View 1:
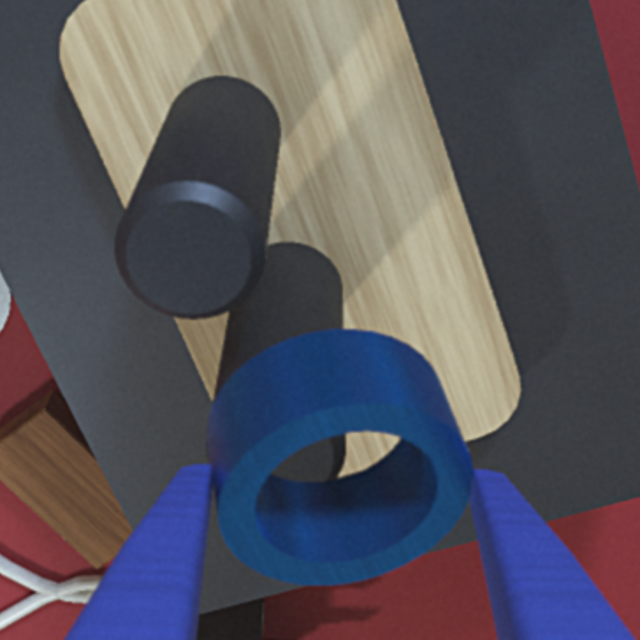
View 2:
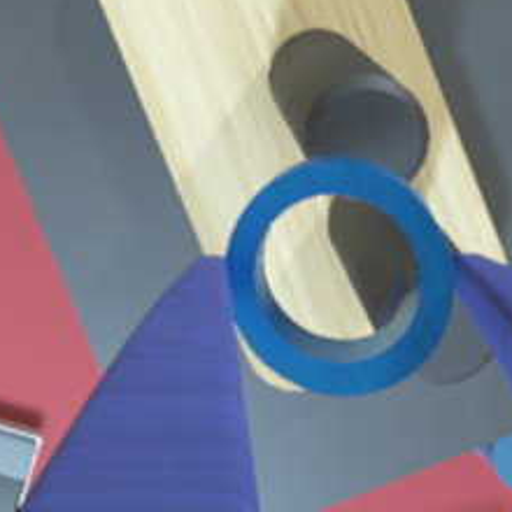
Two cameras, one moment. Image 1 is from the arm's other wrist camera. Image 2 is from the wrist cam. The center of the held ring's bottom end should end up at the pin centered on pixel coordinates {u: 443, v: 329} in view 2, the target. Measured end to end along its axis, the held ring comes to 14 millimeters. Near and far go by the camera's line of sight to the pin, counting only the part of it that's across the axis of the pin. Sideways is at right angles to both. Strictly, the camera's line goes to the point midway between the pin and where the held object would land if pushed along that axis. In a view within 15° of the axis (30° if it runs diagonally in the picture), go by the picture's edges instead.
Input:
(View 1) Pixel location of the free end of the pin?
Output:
[188, 258]
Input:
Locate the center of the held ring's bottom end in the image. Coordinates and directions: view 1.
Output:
[326, 421]
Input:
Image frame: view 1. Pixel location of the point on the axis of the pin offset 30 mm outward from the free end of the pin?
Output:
[158, 367]
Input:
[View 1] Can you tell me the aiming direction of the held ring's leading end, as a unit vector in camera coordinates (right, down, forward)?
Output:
[-0.16, -0.55, 0.82]
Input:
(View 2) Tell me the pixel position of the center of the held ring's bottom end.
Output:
[339, 261]
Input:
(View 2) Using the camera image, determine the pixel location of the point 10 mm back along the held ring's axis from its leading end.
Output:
[337, 272]
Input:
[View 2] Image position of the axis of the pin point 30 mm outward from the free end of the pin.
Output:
[500, 419]
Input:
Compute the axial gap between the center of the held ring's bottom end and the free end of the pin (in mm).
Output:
13.5
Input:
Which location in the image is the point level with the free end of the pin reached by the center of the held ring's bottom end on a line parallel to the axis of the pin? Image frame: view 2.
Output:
[325, 232]
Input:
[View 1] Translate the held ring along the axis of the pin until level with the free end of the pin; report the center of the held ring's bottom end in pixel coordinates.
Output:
[326, 369]
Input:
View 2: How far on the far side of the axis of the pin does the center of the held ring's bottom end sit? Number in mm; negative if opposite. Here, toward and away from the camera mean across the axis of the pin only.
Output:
-24.9
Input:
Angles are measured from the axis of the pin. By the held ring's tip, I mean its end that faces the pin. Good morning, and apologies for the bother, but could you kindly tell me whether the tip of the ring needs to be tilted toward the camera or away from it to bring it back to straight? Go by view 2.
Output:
Toward
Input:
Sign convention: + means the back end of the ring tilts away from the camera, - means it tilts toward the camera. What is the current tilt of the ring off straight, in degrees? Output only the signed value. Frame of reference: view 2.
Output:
-15
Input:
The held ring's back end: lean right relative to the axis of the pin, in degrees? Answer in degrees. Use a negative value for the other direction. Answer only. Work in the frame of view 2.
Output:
-5
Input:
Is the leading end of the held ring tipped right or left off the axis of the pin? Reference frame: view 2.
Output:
Right
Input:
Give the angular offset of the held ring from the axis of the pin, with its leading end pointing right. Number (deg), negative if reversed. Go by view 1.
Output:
-12
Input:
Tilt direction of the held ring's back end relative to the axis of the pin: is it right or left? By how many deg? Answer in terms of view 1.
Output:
12 degrees right
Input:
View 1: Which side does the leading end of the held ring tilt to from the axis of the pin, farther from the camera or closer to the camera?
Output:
Closer
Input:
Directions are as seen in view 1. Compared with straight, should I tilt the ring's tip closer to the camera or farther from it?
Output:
Farther from the camera.
